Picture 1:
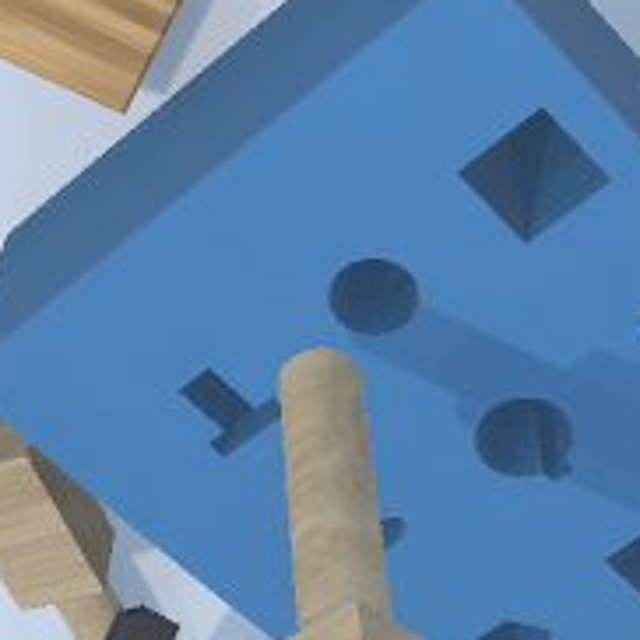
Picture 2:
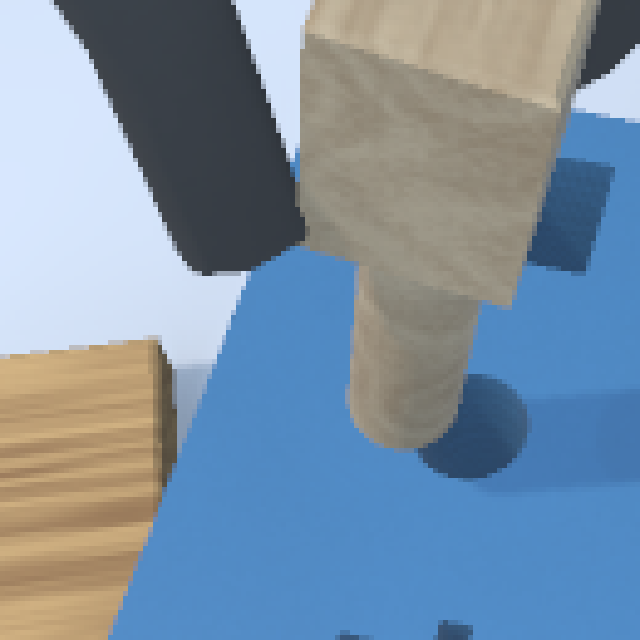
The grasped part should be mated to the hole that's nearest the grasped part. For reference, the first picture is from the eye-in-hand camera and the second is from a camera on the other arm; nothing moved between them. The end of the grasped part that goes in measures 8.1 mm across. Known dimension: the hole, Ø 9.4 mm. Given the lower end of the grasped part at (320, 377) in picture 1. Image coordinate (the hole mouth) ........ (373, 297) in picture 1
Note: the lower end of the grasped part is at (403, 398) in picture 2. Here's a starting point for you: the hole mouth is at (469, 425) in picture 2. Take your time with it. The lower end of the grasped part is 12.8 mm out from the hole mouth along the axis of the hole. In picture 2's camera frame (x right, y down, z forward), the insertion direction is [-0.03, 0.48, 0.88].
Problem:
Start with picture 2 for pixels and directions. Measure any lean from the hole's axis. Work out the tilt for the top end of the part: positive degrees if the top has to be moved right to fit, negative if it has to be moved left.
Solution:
-8°

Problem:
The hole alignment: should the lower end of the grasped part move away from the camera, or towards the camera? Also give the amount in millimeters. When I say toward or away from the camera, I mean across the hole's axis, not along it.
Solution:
Away, 3.1 mm

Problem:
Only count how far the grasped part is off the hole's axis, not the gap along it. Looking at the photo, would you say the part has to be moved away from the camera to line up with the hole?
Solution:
Yes

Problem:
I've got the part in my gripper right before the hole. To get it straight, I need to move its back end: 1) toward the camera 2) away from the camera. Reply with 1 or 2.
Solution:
2

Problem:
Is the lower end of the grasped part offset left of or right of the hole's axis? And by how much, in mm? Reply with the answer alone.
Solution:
Left, 4.5 mm

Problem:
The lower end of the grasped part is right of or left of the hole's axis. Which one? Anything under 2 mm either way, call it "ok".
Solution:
Left

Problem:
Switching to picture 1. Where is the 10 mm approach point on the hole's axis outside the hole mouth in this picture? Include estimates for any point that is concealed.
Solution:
(374, 351)

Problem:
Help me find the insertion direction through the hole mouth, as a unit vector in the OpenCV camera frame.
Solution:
[-0.02, -0.40, 0.91]

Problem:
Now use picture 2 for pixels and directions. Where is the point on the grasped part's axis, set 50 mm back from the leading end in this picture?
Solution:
(457, 43)

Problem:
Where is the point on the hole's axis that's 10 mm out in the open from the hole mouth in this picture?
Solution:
(458, 367)

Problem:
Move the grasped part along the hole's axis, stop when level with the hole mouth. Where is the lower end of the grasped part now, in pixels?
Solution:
(422, 472)

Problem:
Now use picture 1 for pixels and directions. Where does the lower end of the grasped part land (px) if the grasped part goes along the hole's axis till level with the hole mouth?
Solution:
(322, 308)

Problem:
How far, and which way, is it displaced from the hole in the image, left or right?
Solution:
5.2 mm left
